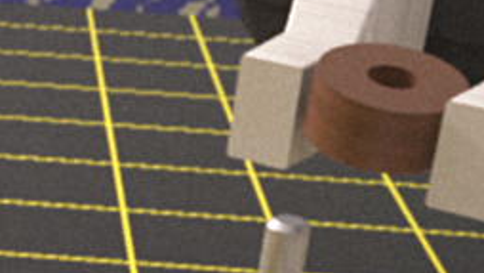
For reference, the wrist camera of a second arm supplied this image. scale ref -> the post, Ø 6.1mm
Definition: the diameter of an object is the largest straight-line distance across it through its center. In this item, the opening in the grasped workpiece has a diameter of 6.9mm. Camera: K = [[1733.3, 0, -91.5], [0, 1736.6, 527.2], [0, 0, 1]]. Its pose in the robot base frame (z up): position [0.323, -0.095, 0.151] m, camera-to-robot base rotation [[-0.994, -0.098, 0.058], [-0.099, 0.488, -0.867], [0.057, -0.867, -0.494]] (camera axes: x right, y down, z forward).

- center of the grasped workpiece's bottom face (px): [375, 138]
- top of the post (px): [289, 220]
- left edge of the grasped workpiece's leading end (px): [302, 124]
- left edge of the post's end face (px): [274, 217]
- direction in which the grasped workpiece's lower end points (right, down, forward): [-0.07, 0.75, 0.66]

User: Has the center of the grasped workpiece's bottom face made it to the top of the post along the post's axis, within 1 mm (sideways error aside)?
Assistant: no
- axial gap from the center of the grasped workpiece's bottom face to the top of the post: 12.7 mm
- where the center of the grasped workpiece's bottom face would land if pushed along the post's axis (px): [358, 226]

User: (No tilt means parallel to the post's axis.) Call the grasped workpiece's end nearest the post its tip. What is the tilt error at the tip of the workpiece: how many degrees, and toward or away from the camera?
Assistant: 11° away from the camera

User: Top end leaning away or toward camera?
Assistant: toward

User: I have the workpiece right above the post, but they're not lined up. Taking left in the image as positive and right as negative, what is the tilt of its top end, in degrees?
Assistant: -4°

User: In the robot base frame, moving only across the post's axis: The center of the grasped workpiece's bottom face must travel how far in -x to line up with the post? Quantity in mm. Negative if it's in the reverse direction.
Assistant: -9.7

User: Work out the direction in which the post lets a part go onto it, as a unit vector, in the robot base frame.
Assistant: [0.00, 0.00, -1.00]

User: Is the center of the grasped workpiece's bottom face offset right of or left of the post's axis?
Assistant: right

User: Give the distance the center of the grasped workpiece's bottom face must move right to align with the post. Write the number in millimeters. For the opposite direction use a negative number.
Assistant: -9.6

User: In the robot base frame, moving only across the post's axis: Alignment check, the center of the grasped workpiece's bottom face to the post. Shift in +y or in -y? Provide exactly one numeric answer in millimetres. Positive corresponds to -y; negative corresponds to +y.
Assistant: 0.2

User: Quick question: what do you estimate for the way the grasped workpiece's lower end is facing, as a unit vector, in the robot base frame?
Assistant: [0.04, -0.20, -0.98]
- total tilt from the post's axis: 12°
